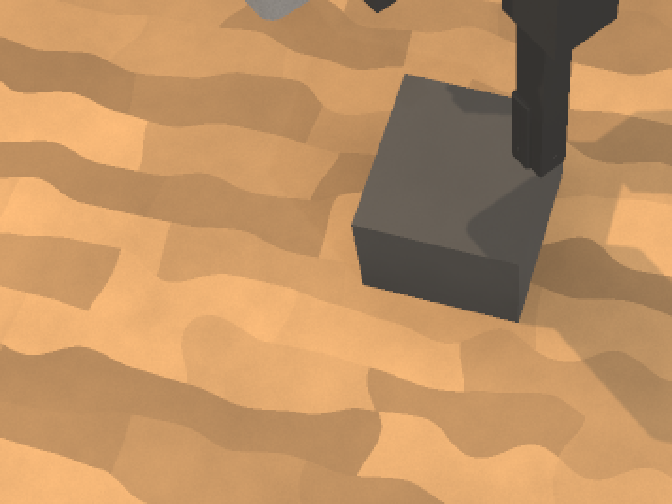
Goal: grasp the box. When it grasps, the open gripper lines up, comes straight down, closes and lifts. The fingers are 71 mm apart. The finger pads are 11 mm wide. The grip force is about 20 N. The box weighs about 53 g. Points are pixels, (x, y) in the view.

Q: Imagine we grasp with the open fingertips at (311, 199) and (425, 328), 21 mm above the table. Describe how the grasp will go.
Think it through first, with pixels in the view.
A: Way in: clear.
The fingers overlap it by 29 mm from their tips.
They meet a corner or a slope.
That's too steep for friction to hold.
Answer: It slips out as the fingers close.
